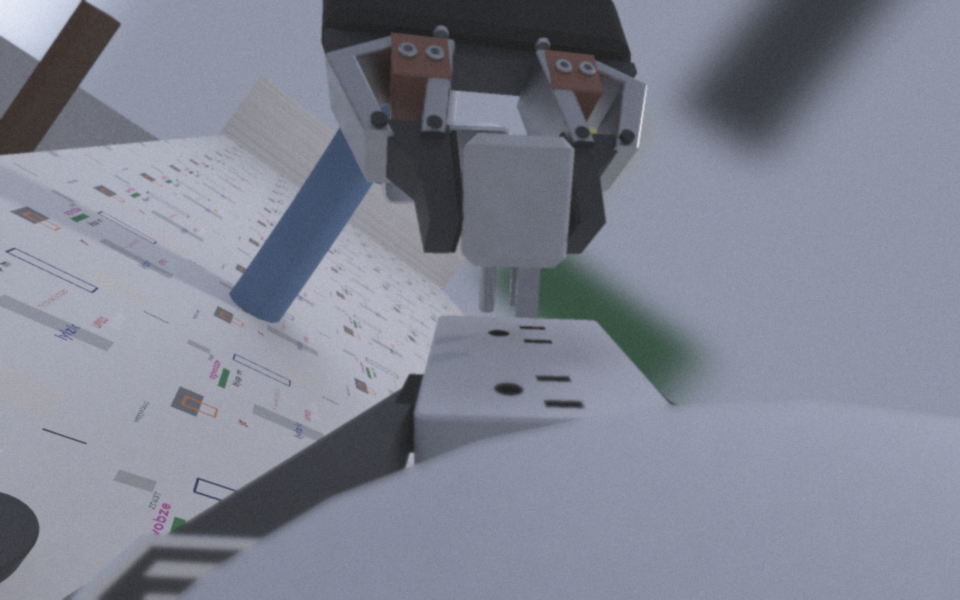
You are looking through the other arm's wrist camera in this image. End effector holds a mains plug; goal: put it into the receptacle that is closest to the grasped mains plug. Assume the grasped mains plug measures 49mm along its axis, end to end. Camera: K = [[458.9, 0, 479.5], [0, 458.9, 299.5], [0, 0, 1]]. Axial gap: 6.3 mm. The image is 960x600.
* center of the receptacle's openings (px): (518, 333)
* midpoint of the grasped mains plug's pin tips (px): (505, 311)
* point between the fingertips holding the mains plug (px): (513, 237)
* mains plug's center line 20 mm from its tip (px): (509, 245)
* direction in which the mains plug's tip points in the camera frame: [-0.04, 0.97, 0.22]
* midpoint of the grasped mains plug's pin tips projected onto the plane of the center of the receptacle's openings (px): (504, 331)
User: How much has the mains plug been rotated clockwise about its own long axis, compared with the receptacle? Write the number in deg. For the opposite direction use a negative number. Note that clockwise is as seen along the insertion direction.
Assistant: -3
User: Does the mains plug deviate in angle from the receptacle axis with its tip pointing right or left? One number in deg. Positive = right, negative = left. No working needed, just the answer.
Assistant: 0
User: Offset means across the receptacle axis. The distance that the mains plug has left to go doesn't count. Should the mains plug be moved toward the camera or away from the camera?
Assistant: toward the camera
